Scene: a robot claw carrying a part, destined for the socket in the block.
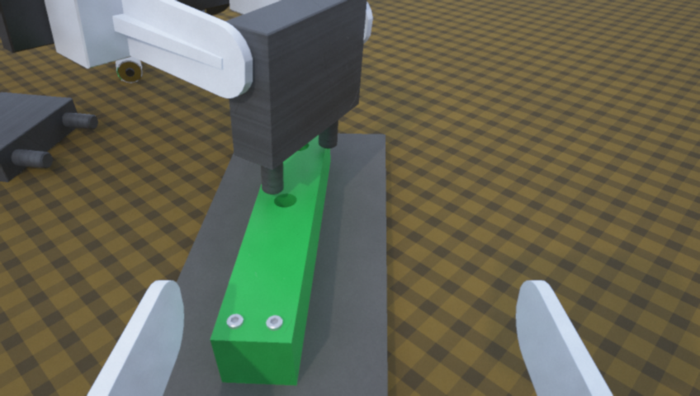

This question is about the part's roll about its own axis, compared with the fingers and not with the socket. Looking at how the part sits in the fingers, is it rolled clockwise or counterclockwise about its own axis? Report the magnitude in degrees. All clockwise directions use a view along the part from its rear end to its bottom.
6° counterclockwise

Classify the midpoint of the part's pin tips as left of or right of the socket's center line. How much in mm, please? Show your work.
Bottom at (302, 165), socket at (292, 171)
Gap along the axis ≈ 2.4 mm
Pushed straight in, it lands at (302, 170)
Its miss has a component of 9.8 px right
Scale that way ≈ 2.76 px/mm
Offset = 9.8 / 2.76 = 3.6 mm
=> 3.6 mm right

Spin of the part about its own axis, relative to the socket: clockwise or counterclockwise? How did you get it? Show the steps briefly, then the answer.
Across its bottom, its midline runs from (294, 162) to (310, 168)
Matched to the socket, that would run from (292, 164) to (311, 166)
So it's rolled about 27° clockwise
=> Clockwise

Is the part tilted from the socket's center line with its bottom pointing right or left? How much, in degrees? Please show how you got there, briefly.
Bottom at (302, 165)
50 mm back along its center line: (302, 27)
If it were straight, that would be at (291, 26)
The difference has a component of 11.4 px right
At about 3.33 px/mm, that's 11.4 / 3.33 = 3.4 mm
Its rear end leans asin(3.4 / 50) = 4° that way, so its bottom points left
=> 4° left

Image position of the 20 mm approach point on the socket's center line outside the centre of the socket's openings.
(288, 122)

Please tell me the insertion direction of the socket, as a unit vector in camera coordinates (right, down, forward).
[0.01, 0.80, 0.60]
